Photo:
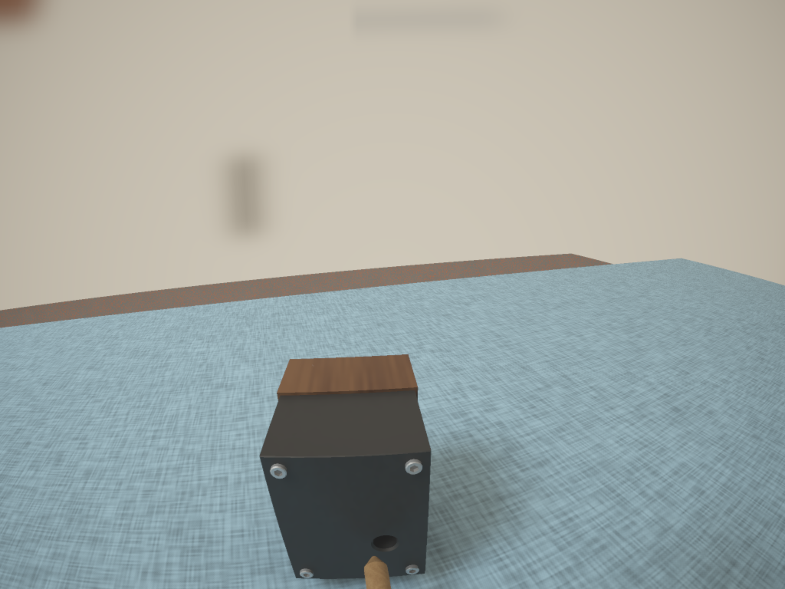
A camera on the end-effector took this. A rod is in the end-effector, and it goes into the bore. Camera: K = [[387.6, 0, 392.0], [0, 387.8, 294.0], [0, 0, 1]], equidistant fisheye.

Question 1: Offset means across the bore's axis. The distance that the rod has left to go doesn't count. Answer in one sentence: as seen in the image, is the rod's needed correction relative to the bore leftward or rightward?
Its needed correction is rightward.
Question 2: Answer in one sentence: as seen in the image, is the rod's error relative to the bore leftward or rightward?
Its error is leftward.
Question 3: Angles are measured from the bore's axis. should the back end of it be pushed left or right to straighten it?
left
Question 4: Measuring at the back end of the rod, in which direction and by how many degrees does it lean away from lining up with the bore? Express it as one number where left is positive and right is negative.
-4°
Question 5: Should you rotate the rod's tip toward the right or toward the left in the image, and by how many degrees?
Toward the right, 4°
